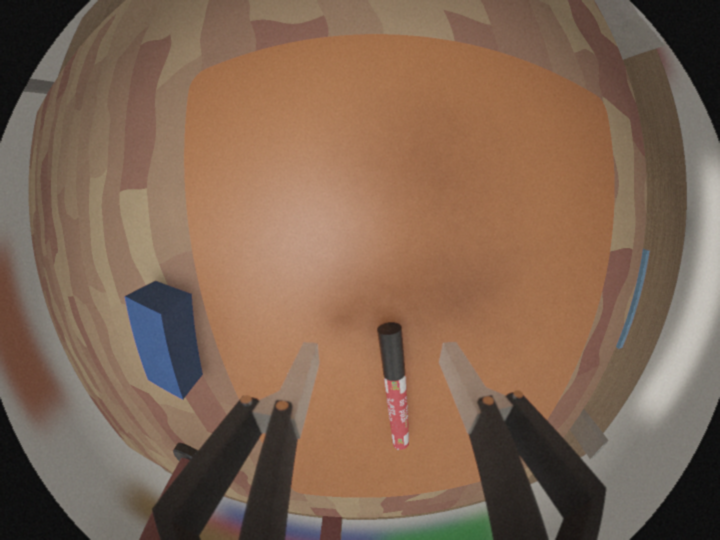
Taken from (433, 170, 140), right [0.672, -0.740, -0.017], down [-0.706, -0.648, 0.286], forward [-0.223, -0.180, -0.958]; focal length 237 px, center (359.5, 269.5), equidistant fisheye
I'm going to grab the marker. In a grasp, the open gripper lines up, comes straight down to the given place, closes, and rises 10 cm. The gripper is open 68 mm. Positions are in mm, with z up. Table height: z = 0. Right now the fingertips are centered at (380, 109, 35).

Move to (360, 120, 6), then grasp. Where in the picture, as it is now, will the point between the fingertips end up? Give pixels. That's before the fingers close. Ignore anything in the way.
(344, 338)

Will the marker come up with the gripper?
No.
